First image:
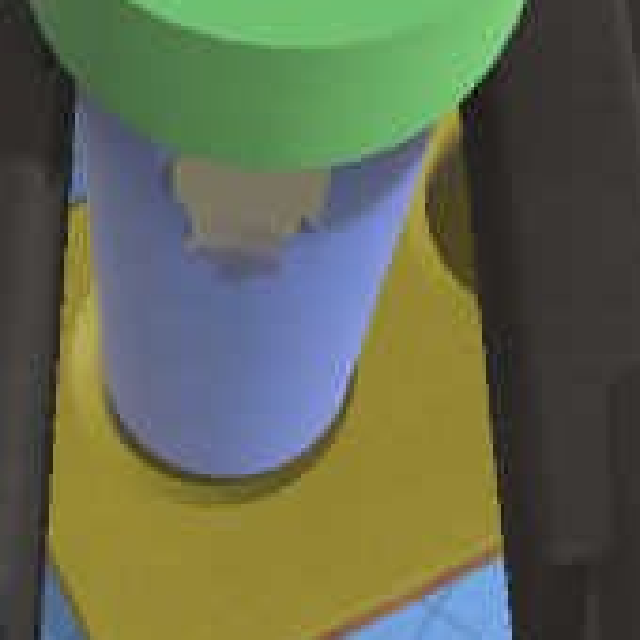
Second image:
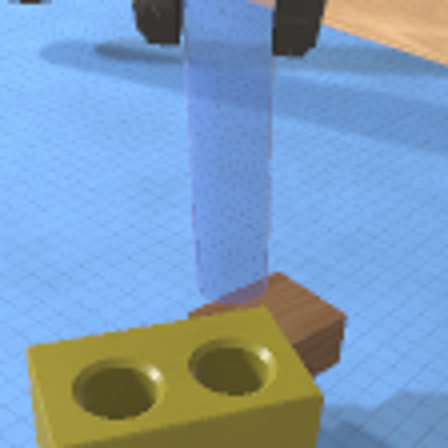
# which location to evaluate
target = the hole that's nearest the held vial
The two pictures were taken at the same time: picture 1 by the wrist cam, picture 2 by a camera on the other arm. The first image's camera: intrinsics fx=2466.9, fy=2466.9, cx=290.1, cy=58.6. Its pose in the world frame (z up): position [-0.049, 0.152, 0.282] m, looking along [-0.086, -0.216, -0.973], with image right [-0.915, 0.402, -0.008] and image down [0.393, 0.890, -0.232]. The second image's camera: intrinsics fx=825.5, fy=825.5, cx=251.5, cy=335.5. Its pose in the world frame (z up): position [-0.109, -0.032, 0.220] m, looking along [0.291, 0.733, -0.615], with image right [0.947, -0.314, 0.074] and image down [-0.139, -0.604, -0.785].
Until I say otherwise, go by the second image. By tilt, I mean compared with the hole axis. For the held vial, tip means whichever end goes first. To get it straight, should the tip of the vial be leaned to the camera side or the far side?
Lean it 5.9° to the camera side.

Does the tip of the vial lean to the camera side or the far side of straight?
It leans to the far side, by 5.9°.

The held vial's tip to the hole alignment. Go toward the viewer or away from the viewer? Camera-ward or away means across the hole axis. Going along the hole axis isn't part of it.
toward

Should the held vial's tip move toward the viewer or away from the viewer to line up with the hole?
toward

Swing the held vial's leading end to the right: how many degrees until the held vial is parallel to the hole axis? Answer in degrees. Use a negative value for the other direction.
-3.7

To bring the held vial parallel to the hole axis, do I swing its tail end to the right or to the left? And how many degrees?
3.7 degrees right
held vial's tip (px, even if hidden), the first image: (227, 356)
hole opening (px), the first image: (213, 361)
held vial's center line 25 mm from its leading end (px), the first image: (237, 268)
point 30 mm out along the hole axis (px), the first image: (197, 314)
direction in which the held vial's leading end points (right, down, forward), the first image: [-0.05, 0.33, 0.94]
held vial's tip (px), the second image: (232, 283)
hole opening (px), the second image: (232, 365)
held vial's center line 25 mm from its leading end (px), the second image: (231, 200)
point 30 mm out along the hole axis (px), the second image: (240, 272)
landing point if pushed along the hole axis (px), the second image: (226, 359)
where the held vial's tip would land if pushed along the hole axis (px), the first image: (237, 390)

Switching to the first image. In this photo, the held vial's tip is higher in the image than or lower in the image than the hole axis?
lower
